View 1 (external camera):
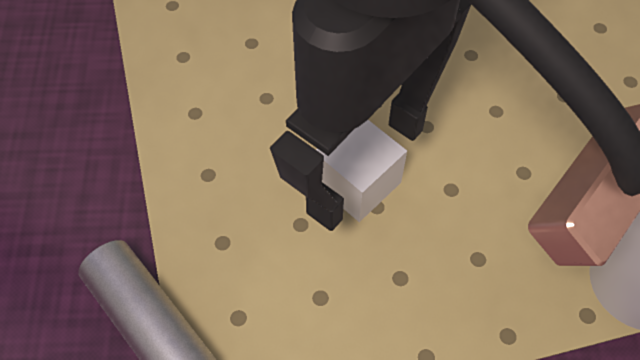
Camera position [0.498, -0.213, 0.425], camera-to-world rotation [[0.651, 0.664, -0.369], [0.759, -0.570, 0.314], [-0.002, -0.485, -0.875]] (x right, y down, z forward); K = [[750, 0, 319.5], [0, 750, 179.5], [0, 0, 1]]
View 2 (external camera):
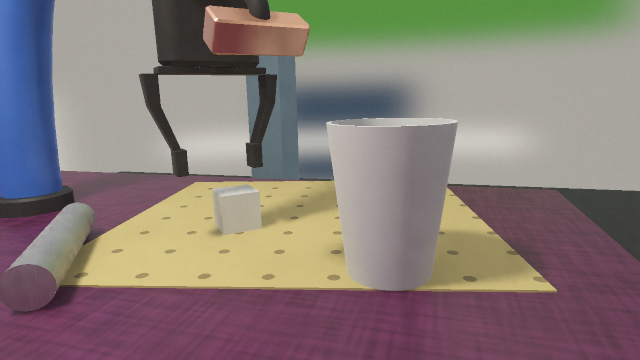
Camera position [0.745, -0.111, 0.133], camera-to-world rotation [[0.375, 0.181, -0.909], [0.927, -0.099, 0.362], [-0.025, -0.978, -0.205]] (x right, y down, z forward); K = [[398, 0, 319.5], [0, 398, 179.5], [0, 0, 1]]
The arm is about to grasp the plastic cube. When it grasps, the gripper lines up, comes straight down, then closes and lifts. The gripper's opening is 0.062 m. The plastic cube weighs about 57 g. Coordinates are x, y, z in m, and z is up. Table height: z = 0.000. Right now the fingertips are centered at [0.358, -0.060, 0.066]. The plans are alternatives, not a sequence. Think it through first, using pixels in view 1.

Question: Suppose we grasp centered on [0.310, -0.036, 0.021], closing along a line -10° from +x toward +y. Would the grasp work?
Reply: Open fingertips: [315, 100] and [366, 171]
Their height above the table: 0.021 m
Way in: a finger hits the plastic cube at [380, 151].
Answer: No.

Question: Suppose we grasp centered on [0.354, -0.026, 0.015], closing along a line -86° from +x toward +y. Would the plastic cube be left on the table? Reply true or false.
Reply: Open fingertips: [364, 205] and [430, 145]
Their height above the table: 0.015 m
Way in: a finger hits the plastic cube at [366, 188].
Answer: true

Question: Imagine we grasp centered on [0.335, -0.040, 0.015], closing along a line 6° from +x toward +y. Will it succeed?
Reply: Open fingertips: [325, 139] and [398, 198]
Their height above the table: 0.015 m
Way in: clear.
The fingers overlap it by 0.024 m from their tips.
Width at the pads: 0.039 m
Once gripped, the pads press on it head-on.
Weight: about 57 g
Center of mass: [359, 167], 0.003 m horizontally from the middle of where it's gripped
The pads can hold that.
Answer: Yes

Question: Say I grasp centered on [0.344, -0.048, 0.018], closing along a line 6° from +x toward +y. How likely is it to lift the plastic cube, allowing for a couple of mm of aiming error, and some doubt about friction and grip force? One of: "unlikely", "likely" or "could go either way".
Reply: Open fingertips: [326, 153] and [400, 214]
Their height above the table: 0.018 m
Way in: clear.
The fingers overlap it by 0.022 m from their tips.
Width at the pads: 0.040 m
Once gripped, the pads press on it head-on.
Weight: about 57 g
Center of mass: [359, 167], 0.006 m horizontally from the middle of where it's gripped
The pads can hold that.
Answer: likely

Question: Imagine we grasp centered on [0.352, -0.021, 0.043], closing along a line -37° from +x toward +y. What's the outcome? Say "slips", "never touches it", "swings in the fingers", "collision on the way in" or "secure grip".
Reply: Open fingertips: [399, 102] and [412, 190]
Their height above the table: 0.043 m
Way in: clear.
Between the pads: nothing. They close 0.003 m short of it.
Answer: never touches it

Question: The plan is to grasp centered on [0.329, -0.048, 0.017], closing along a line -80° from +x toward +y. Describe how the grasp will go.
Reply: Open fingertips: [314, 201] and [376, 135]
Their height above the table: 0.017 m
Way in: clear.
The fingers overlap it by 0.023 m from their tips.
Width at the pads: 0.039 m
Once gripped, the pads press on it head-on.
Weight: about 57 g
Center of mass: [359, 167], 0.008 m horizontally from the middle of where it's gripped
The pads can hold that.
Answer: It's held firmly, and lifts cleanly.
